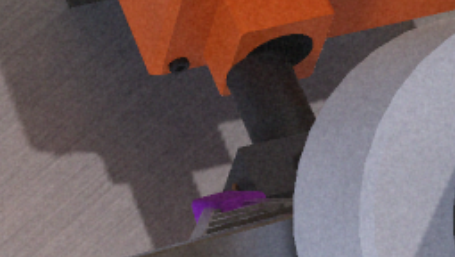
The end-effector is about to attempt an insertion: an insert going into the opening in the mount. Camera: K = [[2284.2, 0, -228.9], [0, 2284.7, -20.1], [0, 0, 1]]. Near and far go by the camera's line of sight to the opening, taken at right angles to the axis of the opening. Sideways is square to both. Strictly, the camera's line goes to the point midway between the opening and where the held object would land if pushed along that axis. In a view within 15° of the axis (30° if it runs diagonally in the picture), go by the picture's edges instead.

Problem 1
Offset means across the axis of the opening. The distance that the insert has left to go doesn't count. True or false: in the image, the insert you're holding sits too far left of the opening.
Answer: True
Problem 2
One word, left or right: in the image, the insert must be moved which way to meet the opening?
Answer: right
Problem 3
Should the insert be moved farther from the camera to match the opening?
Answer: No
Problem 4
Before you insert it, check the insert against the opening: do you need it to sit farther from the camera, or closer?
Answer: Closer
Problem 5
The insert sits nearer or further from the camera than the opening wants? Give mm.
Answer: Further, 1.4 mm.
